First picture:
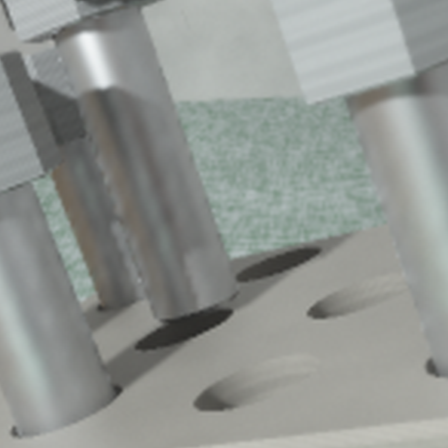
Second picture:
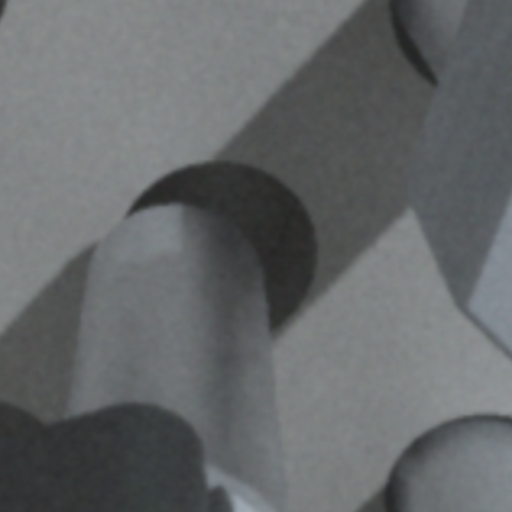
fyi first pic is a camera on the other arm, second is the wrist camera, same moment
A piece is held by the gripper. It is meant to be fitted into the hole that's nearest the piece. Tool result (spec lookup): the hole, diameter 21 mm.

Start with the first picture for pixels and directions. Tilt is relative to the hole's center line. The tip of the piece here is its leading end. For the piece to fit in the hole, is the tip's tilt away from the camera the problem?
No
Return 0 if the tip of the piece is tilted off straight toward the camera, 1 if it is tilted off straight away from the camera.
0
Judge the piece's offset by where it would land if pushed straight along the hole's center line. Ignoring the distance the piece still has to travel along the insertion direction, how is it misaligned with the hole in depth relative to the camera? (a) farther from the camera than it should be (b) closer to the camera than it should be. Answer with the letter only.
a
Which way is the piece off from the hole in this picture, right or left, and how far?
Right, 4.1 mm
